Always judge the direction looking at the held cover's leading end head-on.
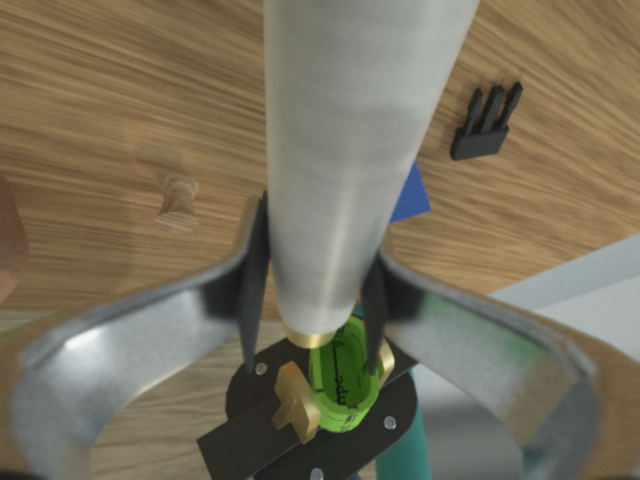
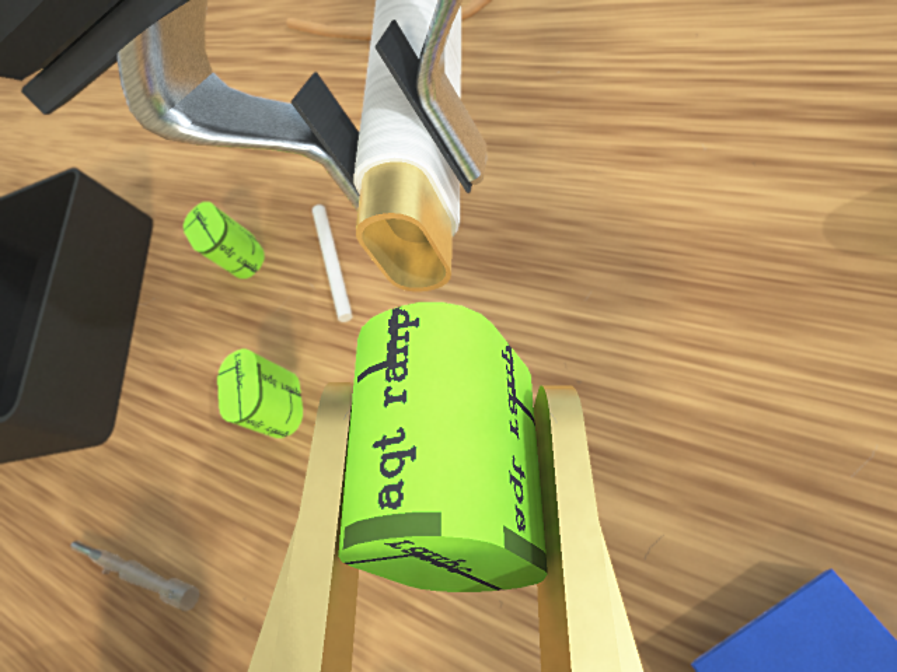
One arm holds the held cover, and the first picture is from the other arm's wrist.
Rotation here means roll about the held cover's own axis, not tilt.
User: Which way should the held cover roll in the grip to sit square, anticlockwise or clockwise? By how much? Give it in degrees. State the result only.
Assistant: 27° anticlockwise

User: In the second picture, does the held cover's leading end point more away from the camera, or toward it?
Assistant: Away
